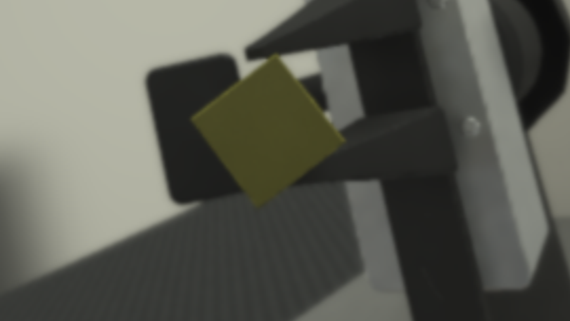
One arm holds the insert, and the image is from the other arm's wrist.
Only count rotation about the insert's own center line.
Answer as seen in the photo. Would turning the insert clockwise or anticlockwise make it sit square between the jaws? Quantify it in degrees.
26° clockwise
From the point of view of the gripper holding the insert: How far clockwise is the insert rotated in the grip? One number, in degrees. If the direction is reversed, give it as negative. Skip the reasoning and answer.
+26
